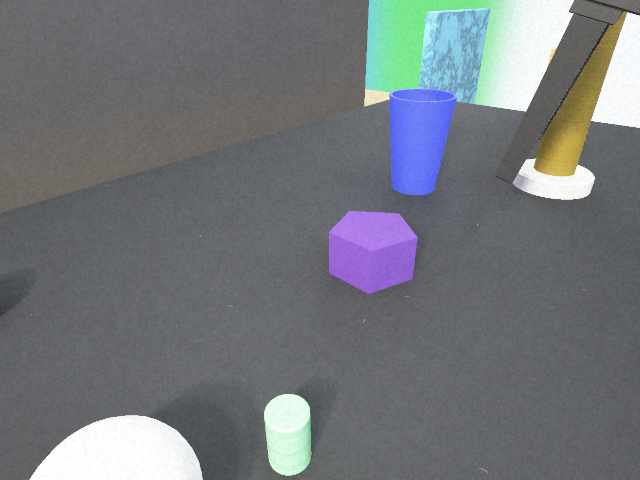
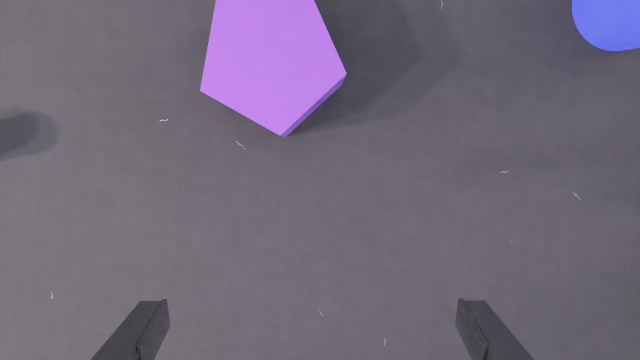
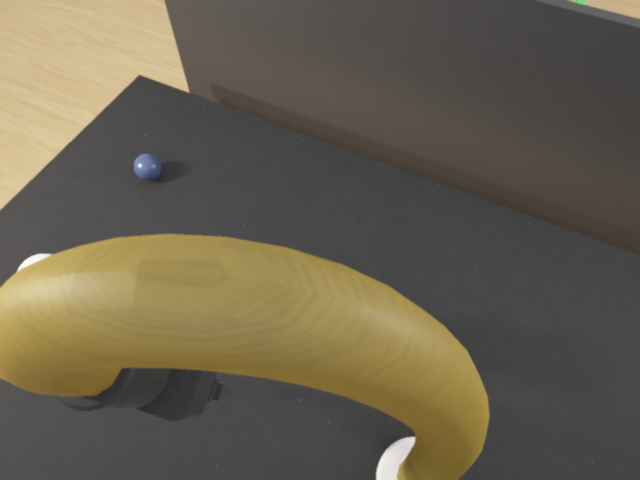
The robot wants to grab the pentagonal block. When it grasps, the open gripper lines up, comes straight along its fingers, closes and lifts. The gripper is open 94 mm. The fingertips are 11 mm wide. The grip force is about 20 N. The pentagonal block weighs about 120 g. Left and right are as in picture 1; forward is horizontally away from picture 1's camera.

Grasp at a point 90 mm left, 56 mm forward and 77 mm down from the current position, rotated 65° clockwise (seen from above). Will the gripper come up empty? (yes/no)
no
